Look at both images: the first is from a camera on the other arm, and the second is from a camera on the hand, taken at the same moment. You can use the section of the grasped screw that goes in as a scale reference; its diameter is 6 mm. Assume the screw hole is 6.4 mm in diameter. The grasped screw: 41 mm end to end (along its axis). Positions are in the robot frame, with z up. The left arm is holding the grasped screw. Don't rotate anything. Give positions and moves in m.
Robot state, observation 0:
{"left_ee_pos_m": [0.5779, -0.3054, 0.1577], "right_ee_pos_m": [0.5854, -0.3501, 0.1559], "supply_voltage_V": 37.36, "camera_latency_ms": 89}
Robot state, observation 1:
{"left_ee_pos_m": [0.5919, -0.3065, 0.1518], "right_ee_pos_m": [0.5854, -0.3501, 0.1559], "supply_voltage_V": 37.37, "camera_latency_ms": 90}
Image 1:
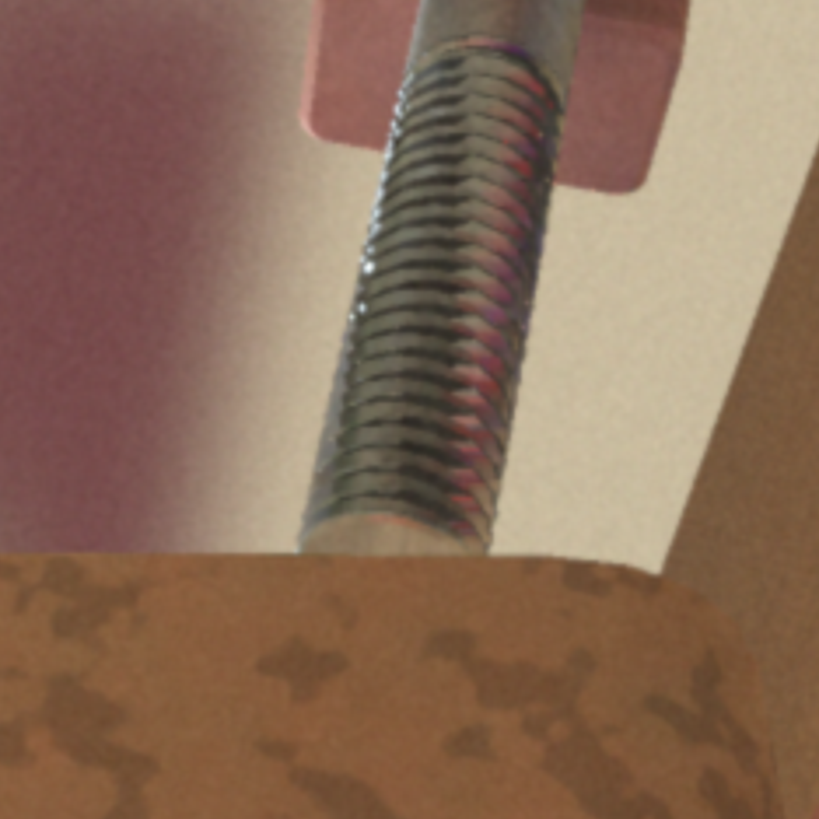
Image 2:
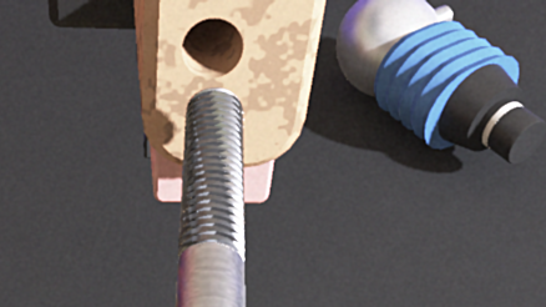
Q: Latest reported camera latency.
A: 90 ms
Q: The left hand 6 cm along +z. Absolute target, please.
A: [0.5919, -0.3065, 0.2118]
